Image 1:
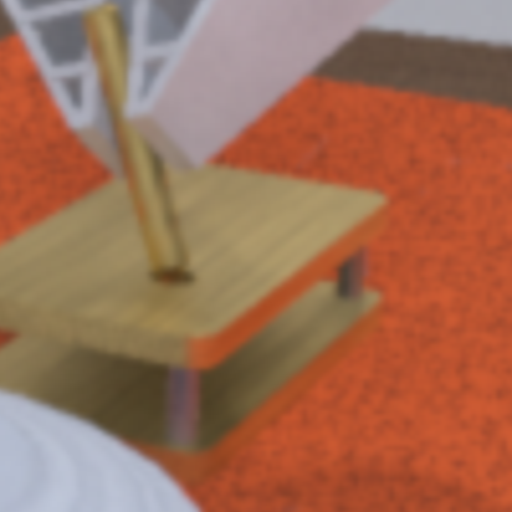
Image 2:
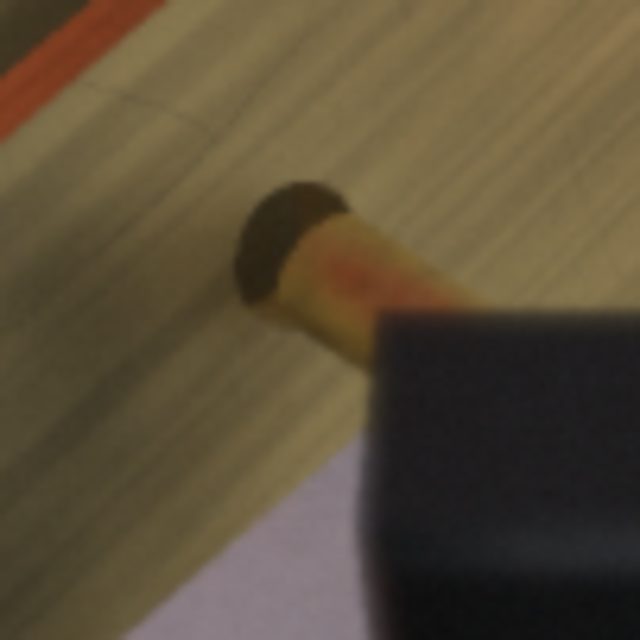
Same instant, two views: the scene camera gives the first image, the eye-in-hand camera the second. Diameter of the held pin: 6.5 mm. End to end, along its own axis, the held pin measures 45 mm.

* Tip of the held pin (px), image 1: x=173, y=271
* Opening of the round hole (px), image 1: x=172, y=277
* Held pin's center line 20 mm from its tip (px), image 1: x=139, y=153
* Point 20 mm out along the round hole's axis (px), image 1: x=178, y=159
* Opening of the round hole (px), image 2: x=298, y=255
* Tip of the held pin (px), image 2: x=308, y=259
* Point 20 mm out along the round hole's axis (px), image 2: x=559, y=340
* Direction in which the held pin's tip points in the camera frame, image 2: [-0.75, -0.48, 0.46]
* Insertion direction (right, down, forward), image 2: [-0.69, -0.21, 0.69]
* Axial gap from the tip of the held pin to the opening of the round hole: 0.9 mm
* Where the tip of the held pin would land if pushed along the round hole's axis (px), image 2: x=298, y=256
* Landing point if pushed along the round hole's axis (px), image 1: x=172, y=277
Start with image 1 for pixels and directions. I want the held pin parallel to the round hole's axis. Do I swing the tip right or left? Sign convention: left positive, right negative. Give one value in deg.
18
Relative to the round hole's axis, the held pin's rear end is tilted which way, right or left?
Left
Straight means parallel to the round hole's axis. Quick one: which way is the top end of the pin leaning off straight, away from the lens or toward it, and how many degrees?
Away from the lens, 9°
